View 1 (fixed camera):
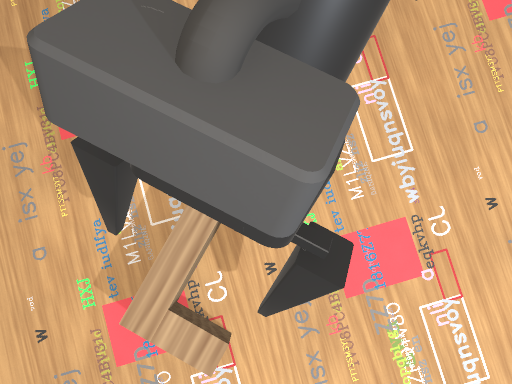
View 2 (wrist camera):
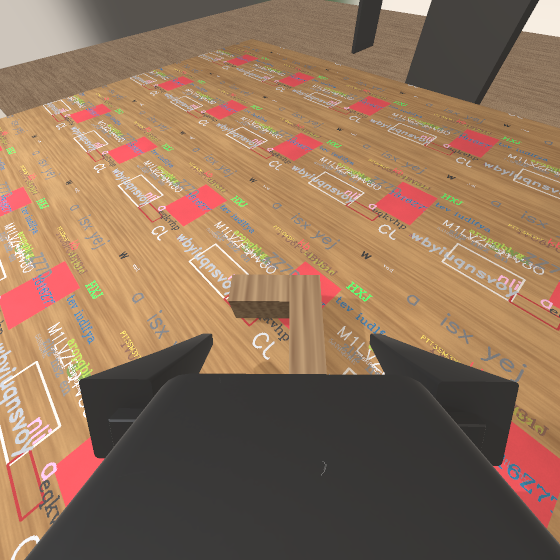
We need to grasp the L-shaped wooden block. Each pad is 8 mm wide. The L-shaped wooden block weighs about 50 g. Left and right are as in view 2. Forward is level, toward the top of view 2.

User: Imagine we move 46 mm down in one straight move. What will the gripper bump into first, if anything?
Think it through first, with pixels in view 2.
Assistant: Path of the gripper's tip: (290, 338) to (290, 359)
Height above the table: 29 mm to -17 mm
After 28 mm, a finger hits the table at (223, 355).
Answer: The table

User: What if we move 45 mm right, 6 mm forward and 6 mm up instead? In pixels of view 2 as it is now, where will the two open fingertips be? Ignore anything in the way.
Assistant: (286, 325) and (449, 324)

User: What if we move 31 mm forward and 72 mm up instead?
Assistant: (179, 213) and (402, 209)

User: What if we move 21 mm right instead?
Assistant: (246, 338) and (405, 338)

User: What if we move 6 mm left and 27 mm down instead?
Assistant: (214, 352) and (350, 352)

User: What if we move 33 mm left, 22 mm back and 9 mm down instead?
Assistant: (157, 380) and (316, 382)

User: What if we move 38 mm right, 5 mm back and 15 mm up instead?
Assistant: (273, 338) and (451, 338)

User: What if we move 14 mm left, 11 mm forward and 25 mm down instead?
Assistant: (205, 335) and (337, 335)
